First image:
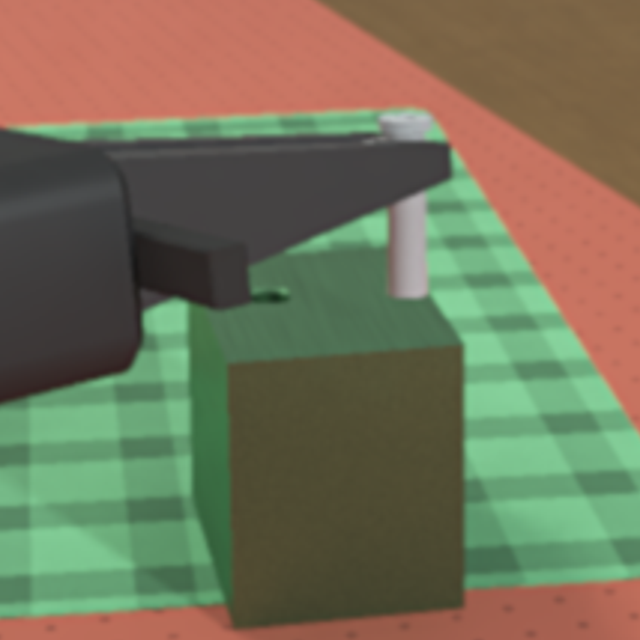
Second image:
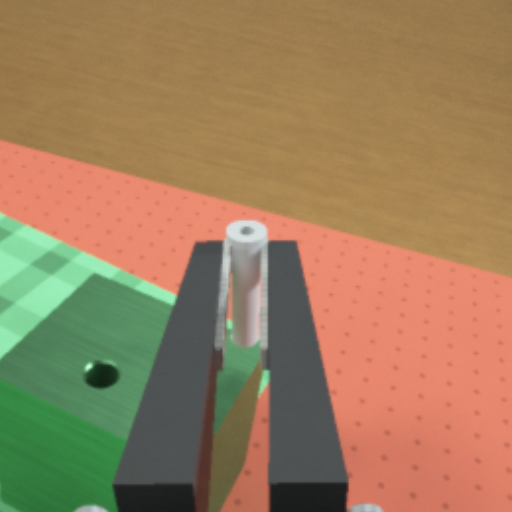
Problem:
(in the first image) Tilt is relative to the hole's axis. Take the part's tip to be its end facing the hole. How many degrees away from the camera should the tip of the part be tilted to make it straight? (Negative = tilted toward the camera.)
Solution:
7°
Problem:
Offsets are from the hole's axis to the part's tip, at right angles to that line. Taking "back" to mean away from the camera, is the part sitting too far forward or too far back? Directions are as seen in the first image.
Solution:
too far forward
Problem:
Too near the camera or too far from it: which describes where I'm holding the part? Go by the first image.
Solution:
Too near the camera.
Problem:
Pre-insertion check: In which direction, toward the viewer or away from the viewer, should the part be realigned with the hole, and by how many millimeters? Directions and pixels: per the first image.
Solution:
Away from the viewer, 22 mm
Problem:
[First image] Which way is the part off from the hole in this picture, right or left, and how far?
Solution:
Right, 24 mm
